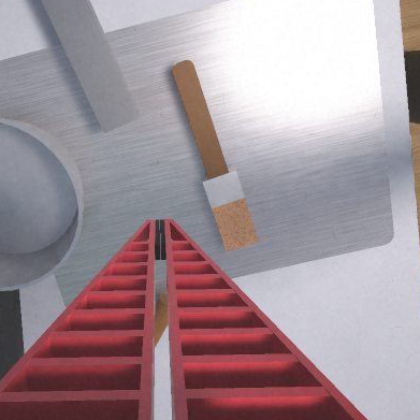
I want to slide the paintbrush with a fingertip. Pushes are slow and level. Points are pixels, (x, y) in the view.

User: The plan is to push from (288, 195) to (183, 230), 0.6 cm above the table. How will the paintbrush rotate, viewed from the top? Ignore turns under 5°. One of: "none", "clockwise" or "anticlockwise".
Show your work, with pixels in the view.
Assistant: In the view, it goes mostly left.
The center of mass is at (216, 169).
The push's line passes below the center of mass.
Pushing left, below the center of mass, turns it clockwise.
Answer: clockwise
